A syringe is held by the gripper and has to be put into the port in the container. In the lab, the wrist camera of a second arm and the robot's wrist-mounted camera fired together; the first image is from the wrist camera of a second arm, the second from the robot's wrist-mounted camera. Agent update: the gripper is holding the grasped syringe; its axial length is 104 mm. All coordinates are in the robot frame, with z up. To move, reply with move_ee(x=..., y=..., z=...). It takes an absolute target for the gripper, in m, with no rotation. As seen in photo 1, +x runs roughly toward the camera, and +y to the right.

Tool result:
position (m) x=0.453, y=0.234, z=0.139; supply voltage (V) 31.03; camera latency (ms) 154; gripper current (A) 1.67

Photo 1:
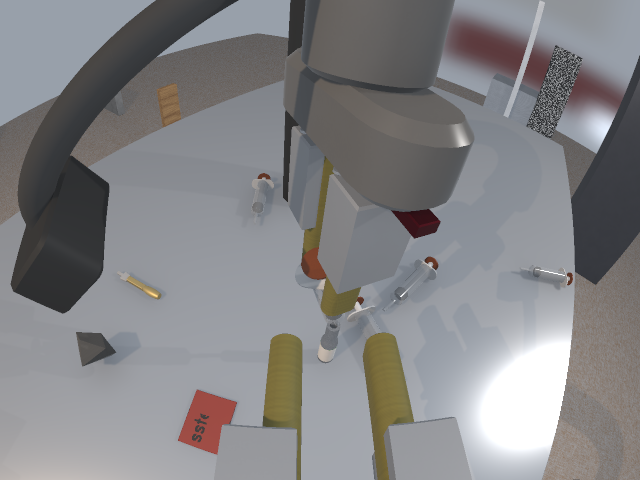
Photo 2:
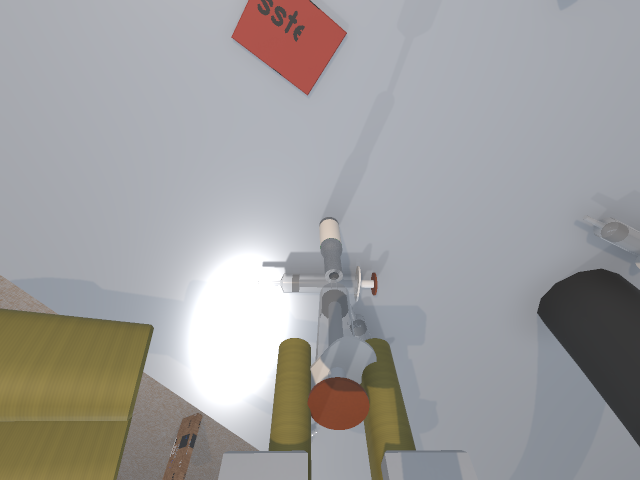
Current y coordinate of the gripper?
0.234 m

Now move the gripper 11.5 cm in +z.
move_ee(x=0.453, y=0.234, z=0.254)
